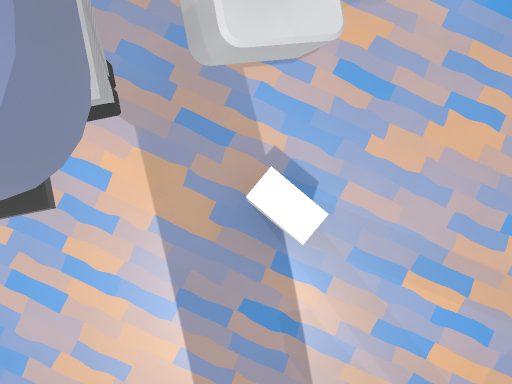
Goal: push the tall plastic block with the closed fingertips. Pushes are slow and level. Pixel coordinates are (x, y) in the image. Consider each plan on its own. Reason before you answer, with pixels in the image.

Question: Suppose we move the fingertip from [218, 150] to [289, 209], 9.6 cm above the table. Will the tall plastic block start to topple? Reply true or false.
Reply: Center of mass: [282, 206]
The push is 9.6 cm up, and the edge of the base is 1.4 cm past the center of mass.
Tipping takes table friction over about 0.1, and most tables have more.
Answer: true

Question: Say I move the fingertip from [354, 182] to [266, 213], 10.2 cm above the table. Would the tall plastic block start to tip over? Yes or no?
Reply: Center of mass: [282, 206]
The push is 10.2 cm up, and the edge of the base is 0.9 cm past the center of mass.
Tipping takes table friction over about 0.1, and most tables have more.
Answer: Yes
